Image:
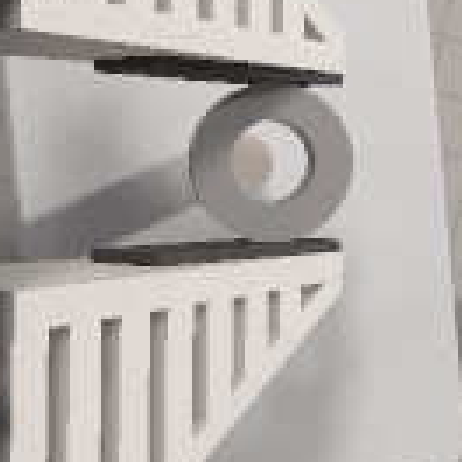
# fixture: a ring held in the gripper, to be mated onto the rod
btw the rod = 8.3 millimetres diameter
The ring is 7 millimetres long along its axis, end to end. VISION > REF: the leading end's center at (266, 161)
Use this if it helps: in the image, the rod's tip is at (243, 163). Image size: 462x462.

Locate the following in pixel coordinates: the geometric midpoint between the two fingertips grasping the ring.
(311, 162)

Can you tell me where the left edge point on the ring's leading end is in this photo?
(188, 161)

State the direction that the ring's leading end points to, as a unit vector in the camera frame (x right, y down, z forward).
[-0.30, 0.00, 0.95]

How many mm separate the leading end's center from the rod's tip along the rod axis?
Can't tell exactly when looking along the axis: about 24 to 42 mm. A side view would help.

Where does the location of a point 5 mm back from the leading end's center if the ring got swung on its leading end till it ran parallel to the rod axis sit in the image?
(272, 161)

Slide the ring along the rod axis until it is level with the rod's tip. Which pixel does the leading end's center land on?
(240, 159)
